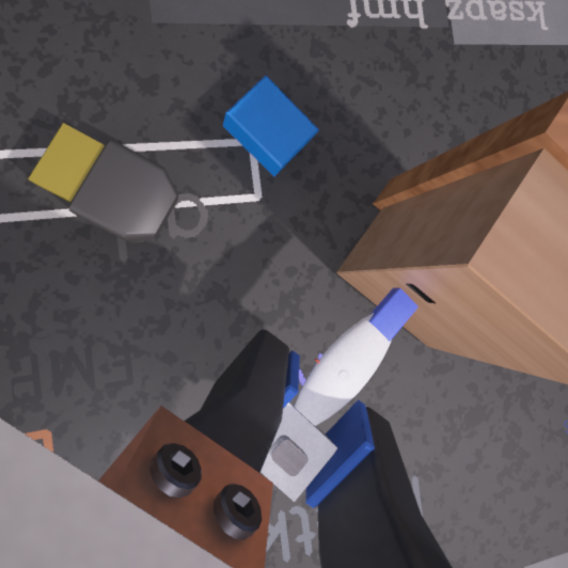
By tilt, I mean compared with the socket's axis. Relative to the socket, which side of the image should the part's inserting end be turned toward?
Left

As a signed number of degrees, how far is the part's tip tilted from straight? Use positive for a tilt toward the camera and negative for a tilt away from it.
-2°

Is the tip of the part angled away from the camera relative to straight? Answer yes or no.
yes

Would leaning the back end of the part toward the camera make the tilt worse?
Yes

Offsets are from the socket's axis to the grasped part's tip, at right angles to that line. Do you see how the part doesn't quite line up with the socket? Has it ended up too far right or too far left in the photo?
It's ended up too far left.

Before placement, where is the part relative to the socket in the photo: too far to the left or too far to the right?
It's too far to the left.

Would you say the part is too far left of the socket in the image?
Yes

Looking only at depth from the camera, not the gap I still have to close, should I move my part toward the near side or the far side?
Toward the near side.

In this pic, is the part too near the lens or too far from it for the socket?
Too far

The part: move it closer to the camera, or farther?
Closer
